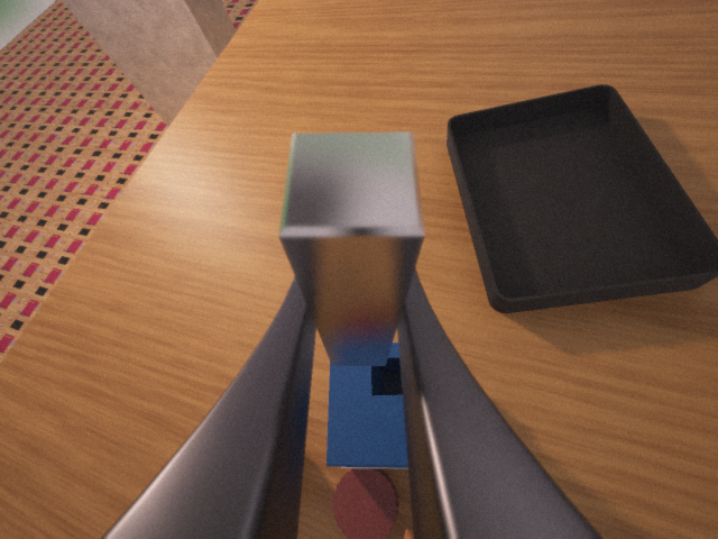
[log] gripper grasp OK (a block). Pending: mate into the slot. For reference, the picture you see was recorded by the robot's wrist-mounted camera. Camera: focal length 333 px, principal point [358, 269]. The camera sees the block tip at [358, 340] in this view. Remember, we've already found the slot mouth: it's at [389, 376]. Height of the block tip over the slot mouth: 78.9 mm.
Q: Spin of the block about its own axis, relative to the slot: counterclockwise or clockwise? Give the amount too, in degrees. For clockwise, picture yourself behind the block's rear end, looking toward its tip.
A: 0°
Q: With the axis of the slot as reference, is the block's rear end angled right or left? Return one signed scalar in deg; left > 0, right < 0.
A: -11
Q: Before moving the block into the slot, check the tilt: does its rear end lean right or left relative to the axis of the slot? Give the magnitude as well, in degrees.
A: Right, 11°
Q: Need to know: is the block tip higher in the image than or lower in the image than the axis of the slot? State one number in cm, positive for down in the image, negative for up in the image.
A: 0.05
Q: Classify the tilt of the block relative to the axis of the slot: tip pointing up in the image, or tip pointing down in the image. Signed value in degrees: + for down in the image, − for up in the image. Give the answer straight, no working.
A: 0
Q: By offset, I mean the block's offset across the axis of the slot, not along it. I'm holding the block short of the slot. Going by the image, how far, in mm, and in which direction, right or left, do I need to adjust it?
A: 1.3 mm, right
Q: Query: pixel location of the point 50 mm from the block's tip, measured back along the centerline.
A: [356, 277]
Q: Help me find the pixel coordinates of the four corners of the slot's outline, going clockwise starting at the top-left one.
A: [371, 358], [406, 357], [408, 394], [371, 395]
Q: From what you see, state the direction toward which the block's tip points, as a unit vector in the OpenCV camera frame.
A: [0.01, 0.46, 0.89]
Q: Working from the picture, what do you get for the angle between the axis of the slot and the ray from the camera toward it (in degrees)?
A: 11°
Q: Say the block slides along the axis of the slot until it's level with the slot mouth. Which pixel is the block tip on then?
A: [386, 377]
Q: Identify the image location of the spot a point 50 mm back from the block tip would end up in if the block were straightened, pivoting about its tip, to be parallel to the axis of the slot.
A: [313, 280]
